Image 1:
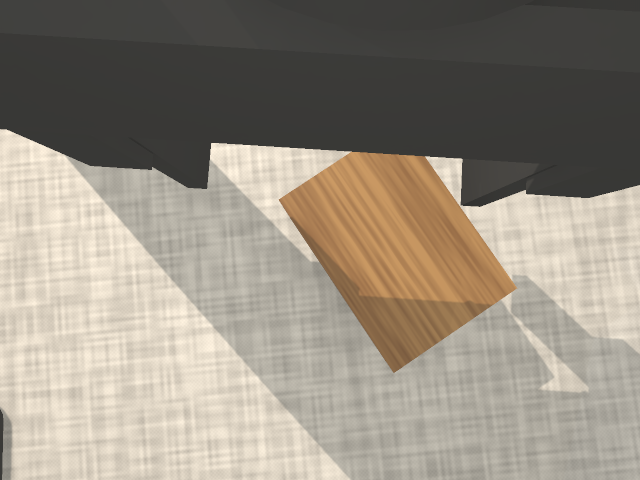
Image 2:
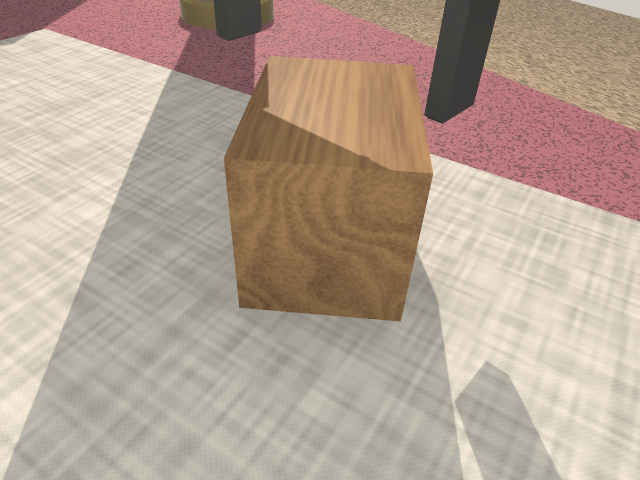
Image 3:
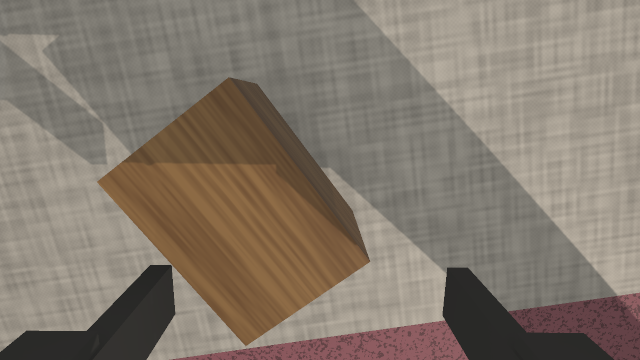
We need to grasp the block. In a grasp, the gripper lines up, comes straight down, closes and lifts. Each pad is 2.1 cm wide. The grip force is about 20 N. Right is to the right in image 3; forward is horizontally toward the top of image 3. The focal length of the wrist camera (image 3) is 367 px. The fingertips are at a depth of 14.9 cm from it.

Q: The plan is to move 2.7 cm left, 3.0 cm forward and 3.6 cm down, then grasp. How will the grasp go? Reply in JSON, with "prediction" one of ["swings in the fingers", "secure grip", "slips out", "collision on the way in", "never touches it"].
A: {"prediction": "secure grip"}

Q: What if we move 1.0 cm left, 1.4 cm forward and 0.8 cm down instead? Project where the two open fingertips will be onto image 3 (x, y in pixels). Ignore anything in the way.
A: [154, 248] and [415, 250]

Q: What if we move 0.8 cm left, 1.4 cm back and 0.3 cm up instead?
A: [155, 324] and [425, 325]

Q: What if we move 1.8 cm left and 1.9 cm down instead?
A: [150, 267] and [390, 269]
